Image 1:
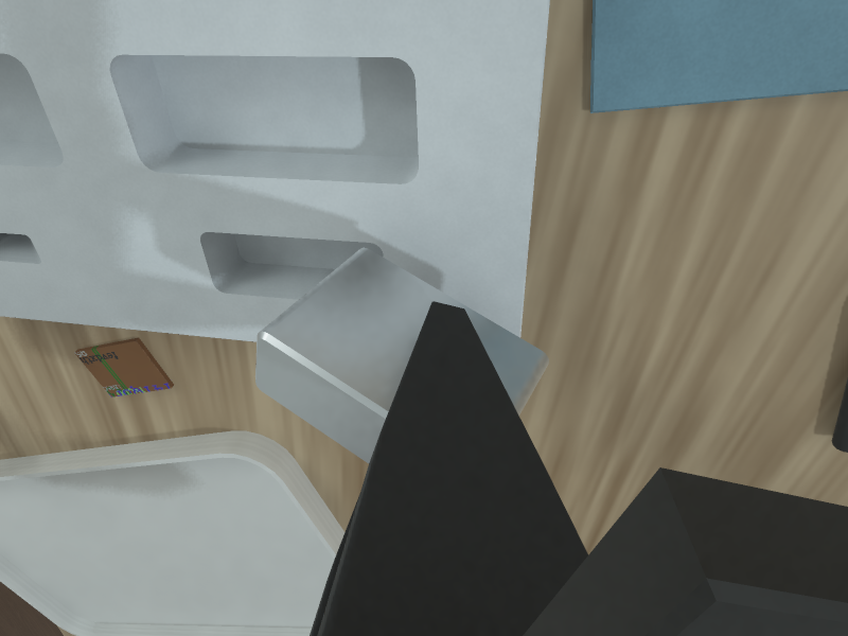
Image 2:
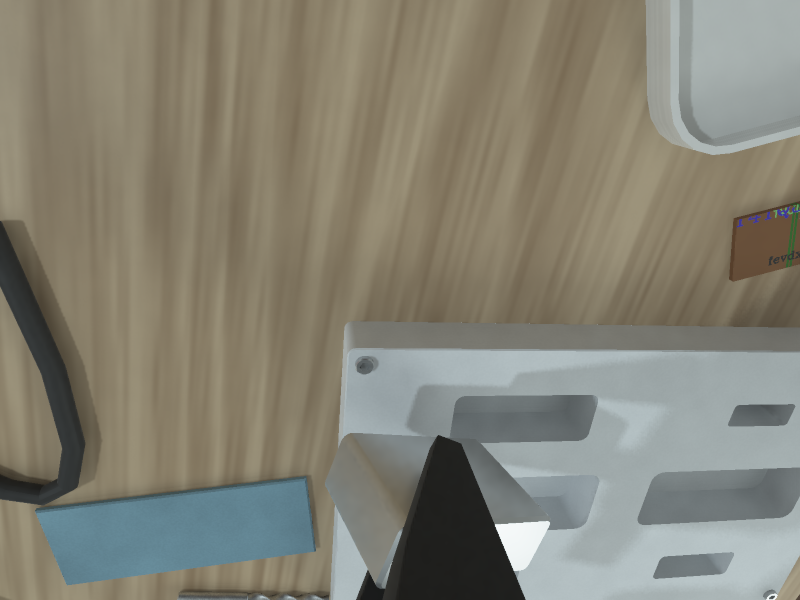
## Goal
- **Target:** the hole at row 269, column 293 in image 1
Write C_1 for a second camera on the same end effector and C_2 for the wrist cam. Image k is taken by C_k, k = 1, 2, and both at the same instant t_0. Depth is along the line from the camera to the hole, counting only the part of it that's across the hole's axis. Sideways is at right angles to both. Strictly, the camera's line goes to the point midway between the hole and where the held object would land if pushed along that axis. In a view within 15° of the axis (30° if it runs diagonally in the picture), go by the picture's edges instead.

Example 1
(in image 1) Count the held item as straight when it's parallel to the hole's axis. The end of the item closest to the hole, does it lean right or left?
It leans right.
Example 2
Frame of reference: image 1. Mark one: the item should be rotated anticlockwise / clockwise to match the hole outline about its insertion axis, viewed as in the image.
anticlockwise
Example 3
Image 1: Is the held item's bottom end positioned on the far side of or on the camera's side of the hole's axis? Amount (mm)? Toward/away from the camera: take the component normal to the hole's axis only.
20.2 mm to the camera's side
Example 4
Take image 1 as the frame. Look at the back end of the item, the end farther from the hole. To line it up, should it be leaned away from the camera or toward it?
Toward it
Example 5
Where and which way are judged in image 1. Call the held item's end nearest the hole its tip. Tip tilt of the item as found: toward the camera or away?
As found, the tip is tilted 10° toward the camera.
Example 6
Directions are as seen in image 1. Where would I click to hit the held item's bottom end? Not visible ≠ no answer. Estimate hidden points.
(443, 323)
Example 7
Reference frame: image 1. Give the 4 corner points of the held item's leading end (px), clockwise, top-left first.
(364, 246), (548, 354), (521, 399), (354, 296)
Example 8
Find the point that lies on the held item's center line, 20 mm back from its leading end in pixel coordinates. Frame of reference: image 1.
(399, 375)
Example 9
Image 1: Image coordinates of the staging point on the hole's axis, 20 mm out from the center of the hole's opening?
(263, 311)
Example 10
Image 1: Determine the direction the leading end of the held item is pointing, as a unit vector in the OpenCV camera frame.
[0.49, -0.55, 0.68]
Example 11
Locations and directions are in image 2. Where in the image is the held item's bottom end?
(405, 460)
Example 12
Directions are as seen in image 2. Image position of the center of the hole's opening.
(524, 419)
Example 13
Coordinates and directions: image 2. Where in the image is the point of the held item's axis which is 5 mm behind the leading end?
(413, 470)
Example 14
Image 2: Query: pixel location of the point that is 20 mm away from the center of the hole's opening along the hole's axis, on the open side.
(546, 458)
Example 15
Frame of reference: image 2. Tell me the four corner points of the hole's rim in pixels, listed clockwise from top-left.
(456, 396), (600, 394), (586, 440), (448, 443)
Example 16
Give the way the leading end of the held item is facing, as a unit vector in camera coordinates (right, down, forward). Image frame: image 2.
[-0.45, -0.39, 0.80]
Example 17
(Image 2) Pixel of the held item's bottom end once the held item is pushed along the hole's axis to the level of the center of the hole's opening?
(397, 422)
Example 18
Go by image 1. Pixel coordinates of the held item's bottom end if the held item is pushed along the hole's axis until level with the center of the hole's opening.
(455, 281)
